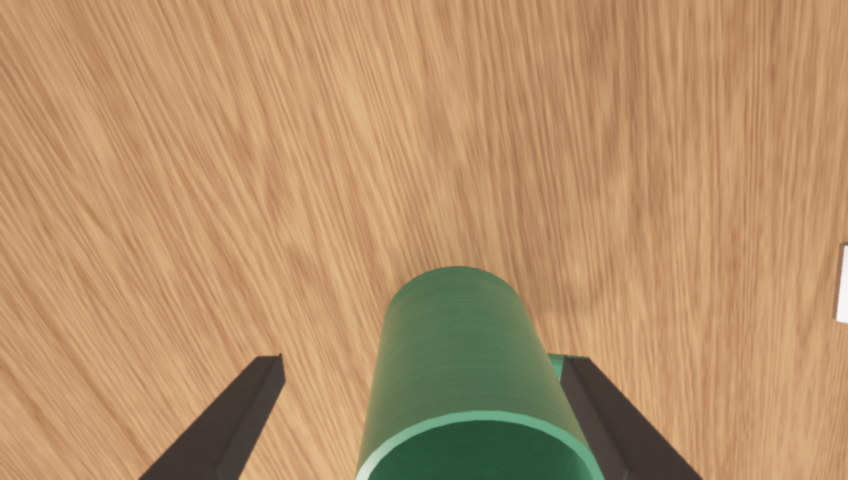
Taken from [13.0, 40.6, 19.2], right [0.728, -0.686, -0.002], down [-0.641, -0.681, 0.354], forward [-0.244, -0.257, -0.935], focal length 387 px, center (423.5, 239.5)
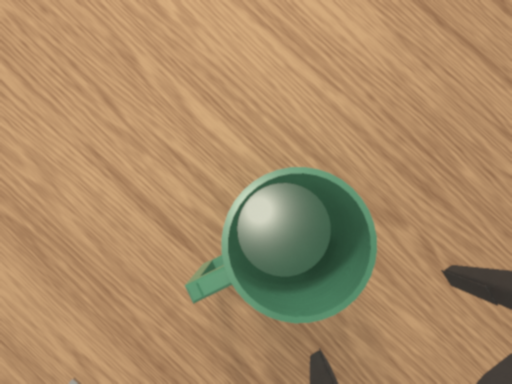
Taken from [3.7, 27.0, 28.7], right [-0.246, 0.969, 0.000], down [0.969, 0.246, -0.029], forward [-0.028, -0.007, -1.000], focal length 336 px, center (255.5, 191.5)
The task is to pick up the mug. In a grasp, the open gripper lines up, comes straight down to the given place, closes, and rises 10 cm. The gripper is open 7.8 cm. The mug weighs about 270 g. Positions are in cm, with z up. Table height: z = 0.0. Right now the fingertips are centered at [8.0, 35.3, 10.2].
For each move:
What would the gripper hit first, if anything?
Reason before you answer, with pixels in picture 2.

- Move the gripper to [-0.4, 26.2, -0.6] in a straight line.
Path of the gripper's tip: [385, 316] to [259, 153]
Height above the table: 10.2 cm to -0.6 cm
After 2.2 cm, a finger hits the mug at [302, 321].
Answer: The mug
